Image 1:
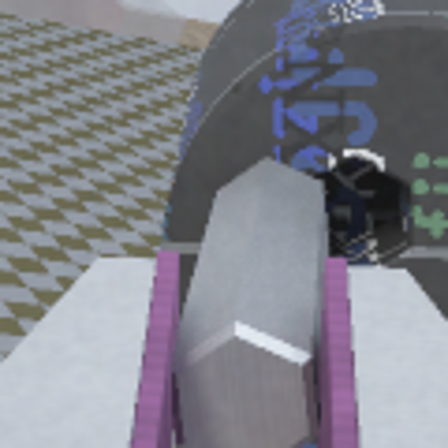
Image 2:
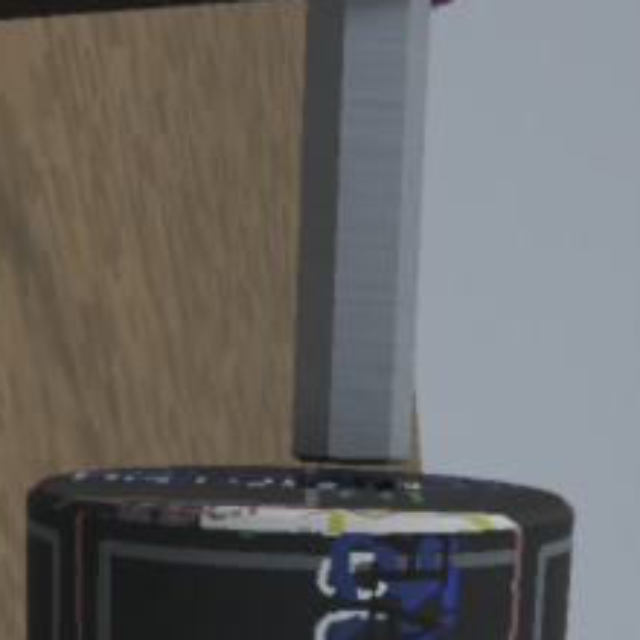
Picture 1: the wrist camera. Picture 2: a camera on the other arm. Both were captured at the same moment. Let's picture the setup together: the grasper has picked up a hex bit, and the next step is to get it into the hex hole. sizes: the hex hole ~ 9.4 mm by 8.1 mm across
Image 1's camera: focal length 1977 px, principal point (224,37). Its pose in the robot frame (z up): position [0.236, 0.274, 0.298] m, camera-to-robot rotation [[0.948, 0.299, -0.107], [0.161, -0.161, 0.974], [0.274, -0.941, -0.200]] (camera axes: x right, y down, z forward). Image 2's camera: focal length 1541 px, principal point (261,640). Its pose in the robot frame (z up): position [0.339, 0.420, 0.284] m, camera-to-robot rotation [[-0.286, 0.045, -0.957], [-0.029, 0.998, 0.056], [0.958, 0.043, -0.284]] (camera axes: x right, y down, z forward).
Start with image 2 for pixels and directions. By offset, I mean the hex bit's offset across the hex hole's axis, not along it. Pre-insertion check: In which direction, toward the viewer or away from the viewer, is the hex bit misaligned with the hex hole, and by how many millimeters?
Away from the viewer, 6.0 mm
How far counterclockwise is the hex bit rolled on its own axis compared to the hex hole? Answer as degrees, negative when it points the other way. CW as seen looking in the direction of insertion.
7
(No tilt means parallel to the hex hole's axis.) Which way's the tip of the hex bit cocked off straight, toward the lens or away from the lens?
Toward
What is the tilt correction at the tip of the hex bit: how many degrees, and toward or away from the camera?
2° away from the camera
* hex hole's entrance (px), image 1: (354,219)
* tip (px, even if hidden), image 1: (273,214)
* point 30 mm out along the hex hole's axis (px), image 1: (376,349)
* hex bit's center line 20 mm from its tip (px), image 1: (260,293)
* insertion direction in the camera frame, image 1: [0.02, -0.16, 0.99]
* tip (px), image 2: (350,463)
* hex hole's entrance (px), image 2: (345,483)
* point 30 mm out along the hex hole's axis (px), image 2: (362,32)
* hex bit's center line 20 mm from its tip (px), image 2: (361,183)
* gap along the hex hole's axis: 1.0 mm
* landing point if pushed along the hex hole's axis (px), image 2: (350,476)
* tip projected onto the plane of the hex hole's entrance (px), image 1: (273,211)
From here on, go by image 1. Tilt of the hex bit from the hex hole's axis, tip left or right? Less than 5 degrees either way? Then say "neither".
neither
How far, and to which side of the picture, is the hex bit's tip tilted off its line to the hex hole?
2° to the right
